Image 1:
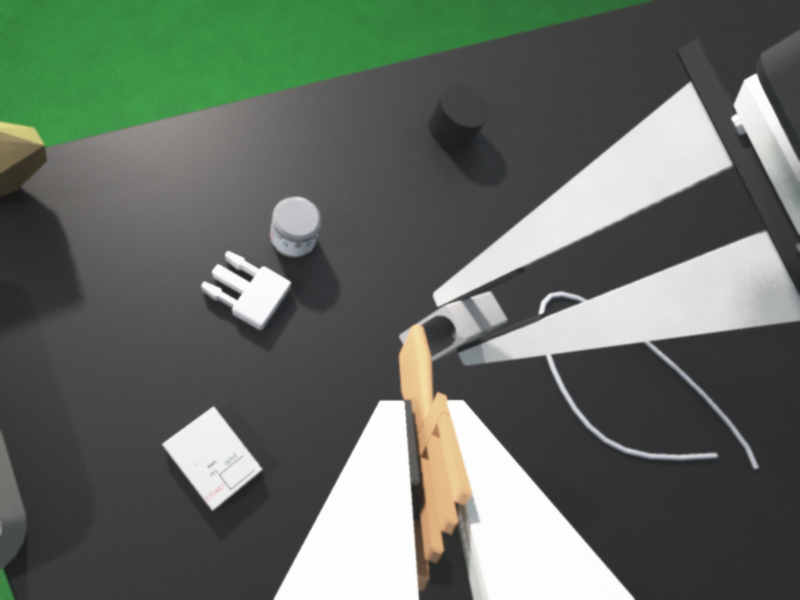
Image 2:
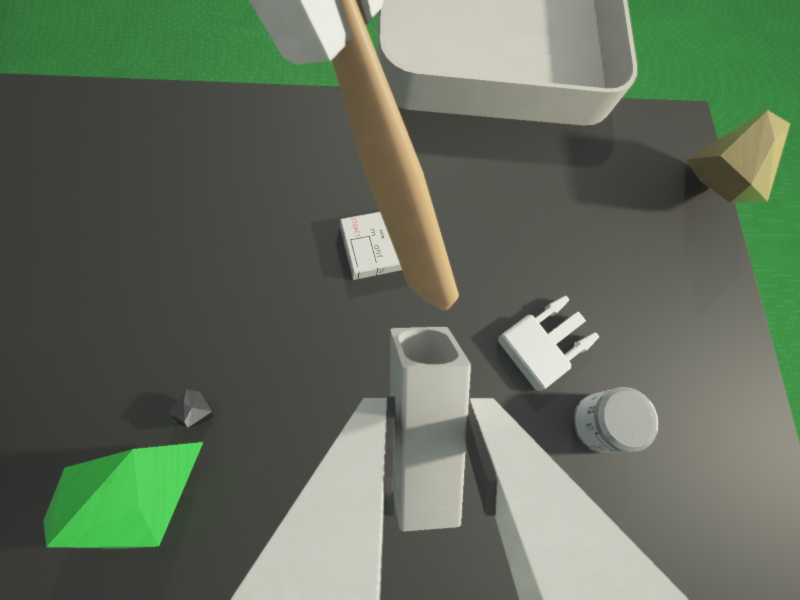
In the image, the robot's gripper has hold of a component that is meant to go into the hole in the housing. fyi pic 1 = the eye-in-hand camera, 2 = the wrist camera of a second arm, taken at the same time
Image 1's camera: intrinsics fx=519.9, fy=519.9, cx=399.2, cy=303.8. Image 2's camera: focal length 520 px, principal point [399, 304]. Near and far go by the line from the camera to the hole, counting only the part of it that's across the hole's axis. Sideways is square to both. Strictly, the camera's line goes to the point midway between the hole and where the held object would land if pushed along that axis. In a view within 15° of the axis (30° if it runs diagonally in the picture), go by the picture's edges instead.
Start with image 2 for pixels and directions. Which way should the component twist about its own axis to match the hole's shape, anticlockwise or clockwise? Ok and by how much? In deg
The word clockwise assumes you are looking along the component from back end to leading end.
clockwise, 32°

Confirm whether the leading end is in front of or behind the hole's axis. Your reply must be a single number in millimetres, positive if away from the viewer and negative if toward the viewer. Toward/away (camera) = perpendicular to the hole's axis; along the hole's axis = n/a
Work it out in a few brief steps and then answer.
Image 2: leading end at [436, 300], hole at [427, 345]
Image 1: leading end at [411, 340], hole at [431, 337]
Let g be the gap along the axis, d the offset away from image 2's camera, and s the offset to the right in image 2
s ≈ 1.6 mm
In image 2 it looks 10.5 mm out along the axis: 0.93 g + 0.37 d = 10.5
In image 1 it looks 7.1 mm out along the axis: 0.51 g + 0.86 d - 0.05 s = 7.1
Solving: g = 10.4 mm, d = 2.2 mm
Final answer: 2.2

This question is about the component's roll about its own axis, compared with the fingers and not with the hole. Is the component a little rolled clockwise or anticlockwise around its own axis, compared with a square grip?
clockwise

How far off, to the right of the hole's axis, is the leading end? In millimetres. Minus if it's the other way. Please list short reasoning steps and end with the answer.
Leading end at [436, 300], hole at [427, 345]
Gap along the axis ≈ 10.6 mm
Pushed straight in, it lands at [434, 342]
Its miss has a component of 6.8 px to the right
Scale that way ≈ 4.23 px/mm
Offset = 6.8 / 4.23 = 1.6 mm
Final answer: 1.6

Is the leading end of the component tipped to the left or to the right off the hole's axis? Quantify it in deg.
right, 15°

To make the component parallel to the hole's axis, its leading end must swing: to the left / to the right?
left

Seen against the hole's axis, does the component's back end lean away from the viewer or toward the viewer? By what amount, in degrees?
toward, 30°
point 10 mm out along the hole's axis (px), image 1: [418, 343]
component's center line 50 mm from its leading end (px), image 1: [419, 393]
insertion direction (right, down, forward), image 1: [0.53, -0.14, 0.84]
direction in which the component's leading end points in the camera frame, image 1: [-0.02, -0.21, 0.98]
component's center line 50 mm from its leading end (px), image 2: [367, 98]
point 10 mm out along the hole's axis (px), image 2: [428, 304]
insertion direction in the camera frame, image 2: [-0.02, 0.95, 0.30]
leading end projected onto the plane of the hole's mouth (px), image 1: [425, 335]

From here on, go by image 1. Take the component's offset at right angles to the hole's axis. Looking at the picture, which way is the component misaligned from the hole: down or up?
Up

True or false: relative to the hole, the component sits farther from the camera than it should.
True
